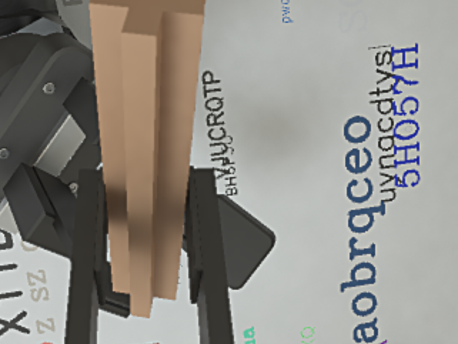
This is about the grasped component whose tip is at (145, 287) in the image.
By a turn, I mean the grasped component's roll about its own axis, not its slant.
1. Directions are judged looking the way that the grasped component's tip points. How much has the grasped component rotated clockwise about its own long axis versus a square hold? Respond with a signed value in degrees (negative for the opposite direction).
10
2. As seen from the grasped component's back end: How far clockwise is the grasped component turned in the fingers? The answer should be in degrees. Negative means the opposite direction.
10
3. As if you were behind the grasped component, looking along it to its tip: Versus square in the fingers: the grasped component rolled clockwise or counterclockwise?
Clockwise
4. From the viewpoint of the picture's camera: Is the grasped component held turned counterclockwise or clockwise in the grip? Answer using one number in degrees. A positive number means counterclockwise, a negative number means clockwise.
-10
